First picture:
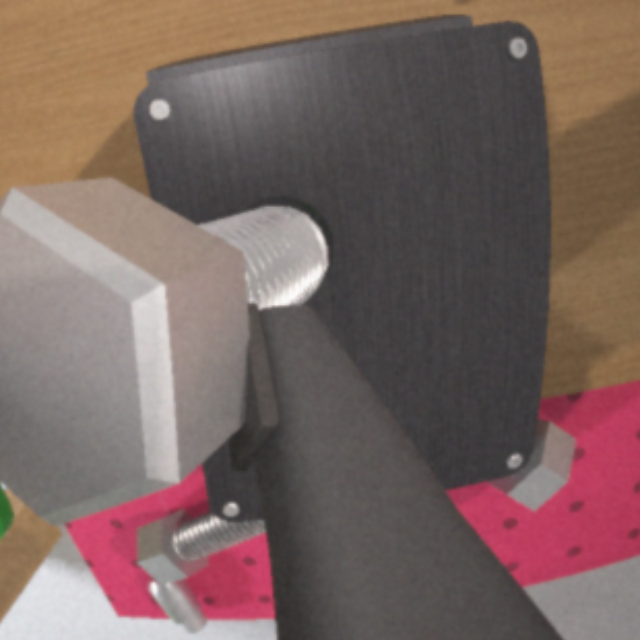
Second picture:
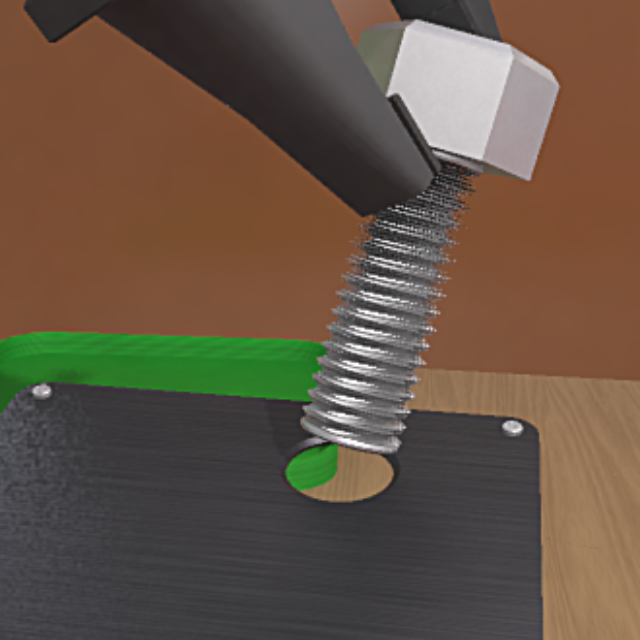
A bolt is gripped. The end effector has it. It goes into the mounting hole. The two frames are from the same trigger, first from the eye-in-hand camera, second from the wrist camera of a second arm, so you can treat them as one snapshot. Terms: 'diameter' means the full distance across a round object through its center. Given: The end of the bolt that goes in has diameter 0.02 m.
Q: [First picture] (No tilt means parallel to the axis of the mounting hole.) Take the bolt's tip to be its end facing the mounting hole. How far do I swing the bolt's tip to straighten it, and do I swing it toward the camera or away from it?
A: 15°, toward the camera
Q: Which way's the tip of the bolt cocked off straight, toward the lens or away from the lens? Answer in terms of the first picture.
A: Away
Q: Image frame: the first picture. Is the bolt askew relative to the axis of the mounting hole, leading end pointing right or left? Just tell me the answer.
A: right
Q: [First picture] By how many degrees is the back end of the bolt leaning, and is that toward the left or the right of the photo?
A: 21°, toward the left.
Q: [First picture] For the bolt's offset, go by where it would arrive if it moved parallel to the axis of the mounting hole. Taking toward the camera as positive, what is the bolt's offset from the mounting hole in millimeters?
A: 1.6 mm
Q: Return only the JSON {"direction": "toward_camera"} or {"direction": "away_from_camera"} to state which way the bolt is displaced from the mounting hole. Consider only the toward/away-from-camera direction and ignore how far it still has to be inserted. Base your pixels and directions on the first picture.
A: {"direction": "toward_camera"}
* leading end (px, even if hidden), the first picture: (280, 255)
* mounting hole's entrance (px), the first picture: (277, 251)
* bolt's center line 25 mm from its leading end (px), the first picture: (227, 281)
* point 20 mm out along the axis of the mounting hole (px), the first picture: (285, 290)
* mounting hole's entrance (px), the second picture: (339, 466)
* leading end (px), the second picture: (348, 438)
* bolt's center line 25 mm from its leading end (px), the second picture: (385, 310)
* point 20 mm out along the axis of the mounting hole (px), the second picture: (340, 376)
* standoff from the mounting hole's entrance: 6.8 mm
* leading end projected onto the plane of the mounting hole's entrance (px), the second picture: (347, 468)
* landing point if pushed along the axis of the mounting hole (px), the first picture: (277, 244)
